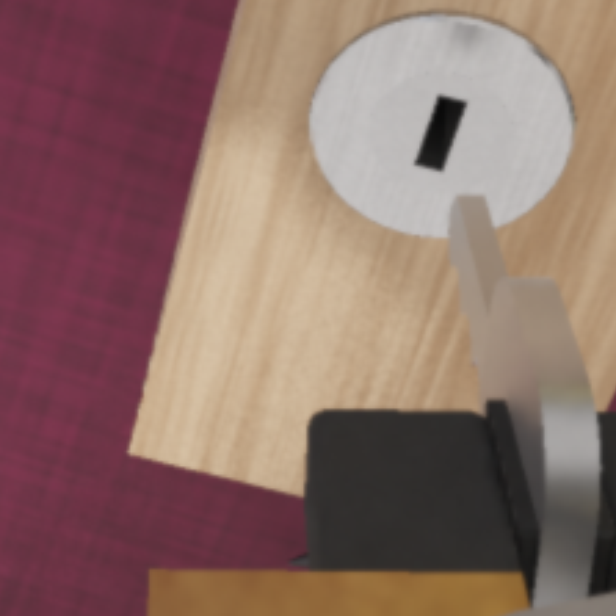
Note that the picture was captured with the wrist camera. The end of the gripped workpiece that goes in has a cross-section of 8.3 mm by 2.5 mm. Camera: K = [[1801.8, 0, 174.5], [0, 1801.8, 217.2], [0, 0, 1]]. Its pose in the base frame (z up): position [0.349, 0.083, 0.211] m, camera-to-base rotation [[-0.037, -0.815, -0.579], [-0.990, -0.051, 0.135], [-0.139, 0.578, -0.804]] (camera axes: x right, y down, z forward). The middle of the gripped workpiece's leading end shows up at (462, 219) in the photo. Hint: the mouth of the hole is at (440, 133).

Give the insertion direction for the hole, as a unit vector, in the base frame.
[0.00, 0.00, -1.00]

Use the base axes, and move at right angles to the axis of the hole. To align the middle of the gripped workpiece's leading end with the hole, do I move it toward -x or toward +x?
-x

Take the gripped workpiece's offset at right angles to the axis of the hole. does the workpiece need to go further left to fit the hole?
yes

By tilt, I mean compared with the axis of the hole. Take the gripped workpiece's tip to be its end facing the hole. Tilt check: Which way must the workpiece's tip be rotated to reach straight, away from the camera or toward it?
The tip must be rotated 6.2° toward the camera.

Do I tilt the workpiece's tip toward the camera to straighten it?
Yes.

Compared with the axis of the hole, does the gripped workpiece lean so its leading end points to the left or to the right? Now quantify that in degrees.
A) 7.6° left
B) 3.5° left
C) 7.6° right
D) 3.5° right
A

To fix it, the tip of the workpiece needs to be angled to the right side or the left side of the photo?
It needs to be angled to the right side.

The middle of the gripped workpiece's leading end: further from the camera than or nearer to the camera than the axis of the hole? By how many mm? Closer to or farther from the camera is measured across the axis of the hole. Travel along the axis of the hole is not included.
Nearer, 2 mm

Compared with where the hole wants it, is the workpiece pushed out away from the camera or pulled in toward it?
Pulled in

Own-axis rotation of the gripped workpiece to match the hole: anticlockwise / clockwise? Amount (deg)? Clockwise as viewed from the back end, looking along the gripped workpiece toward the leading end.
Clockwise, 11.8°

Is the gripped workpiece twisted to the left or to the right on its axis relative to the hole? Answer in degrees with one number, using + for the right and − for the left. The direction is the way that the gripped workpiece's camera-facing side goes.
-11.8
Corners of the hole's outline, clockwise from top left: (438, 93), (468, 101), (442, 172), (413, 165)
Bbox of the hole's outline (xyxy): [413, 93, 468, 172]
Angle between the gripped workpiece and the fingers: 0.0°
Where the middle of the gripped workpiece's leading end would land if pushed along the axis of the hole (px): (464, 121)
